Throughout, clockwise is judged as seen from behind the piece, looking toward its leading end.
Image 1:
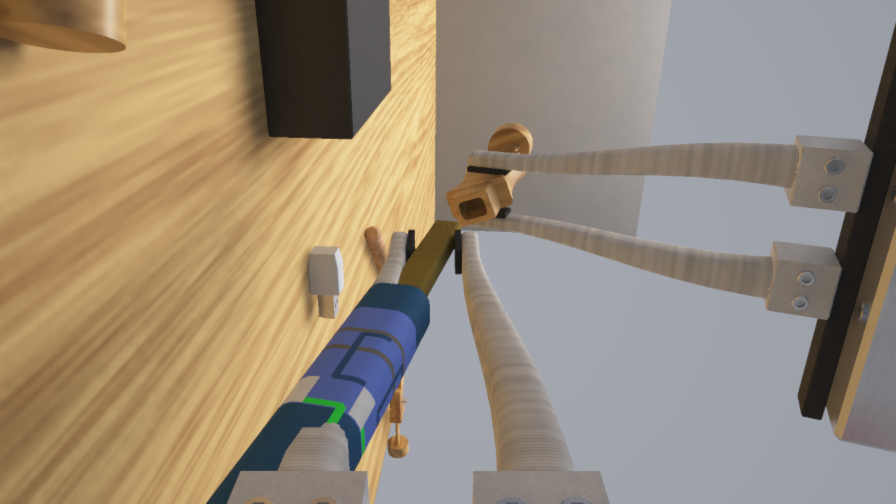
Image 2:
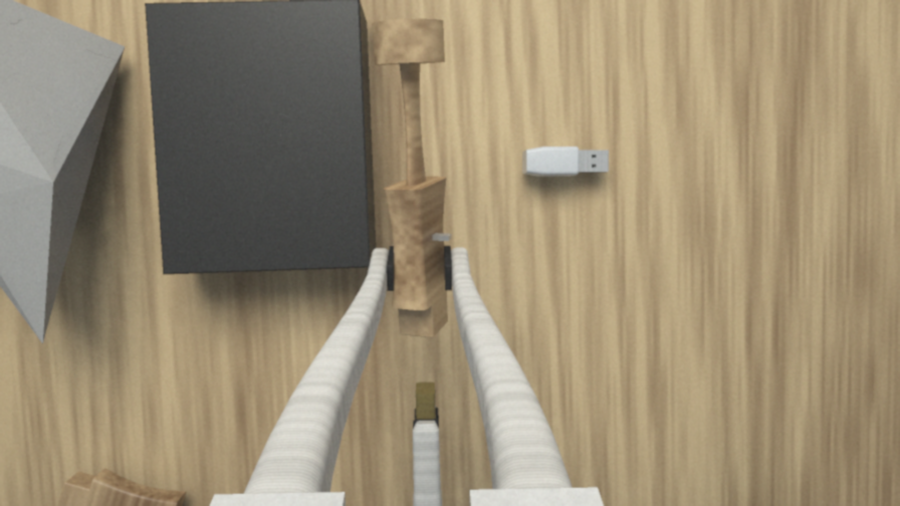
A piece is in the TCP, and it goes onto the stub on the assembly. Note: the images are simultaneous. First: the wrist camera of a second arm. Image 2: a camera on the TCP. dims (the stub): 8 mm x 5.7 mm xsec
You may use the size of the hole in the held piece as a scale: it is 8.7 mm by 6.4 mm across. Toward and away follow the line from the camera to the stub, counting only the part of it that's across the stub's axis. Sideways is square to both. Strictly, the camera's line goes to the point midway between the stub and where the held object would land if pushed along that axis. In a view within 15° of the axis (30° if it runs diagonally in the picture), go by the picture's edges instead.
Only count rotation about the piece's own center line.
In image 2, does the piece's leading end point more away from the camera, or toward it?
Away

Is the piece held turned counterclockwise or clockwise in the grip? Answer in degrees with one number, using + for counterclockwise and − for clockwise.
-21
